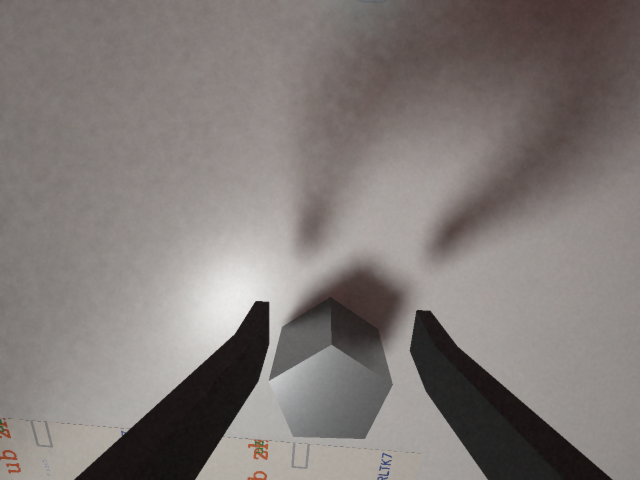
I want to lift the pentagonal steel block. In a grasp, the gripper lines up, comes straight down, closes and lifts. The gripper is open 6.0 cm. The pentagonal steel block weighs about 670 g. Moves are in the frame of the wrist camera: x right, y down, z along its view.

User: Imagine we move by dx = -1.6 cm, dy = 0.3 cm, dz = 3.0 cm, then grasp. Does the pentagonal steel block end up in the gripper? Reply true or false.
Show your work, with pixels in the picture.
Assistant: Open fingertips: (248, 312) and (364, 319)
Their height above the table: 1.4 cm
Way in: a finger hits the pentagonal steel block at (369, 373).
Answer: false

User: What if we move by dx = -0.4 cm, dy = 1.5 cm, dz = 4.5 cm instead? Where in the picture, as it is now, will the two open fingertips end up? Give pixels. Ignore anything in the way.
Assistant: (275, 327) and (381, 333)

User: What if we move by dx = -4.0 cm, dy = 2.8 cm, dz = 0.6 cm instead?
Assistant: (181, 384) and (317, 391)

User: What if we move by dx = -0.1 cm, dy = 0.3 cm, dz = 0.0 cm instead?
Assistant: (266, 330) and (410, 338)
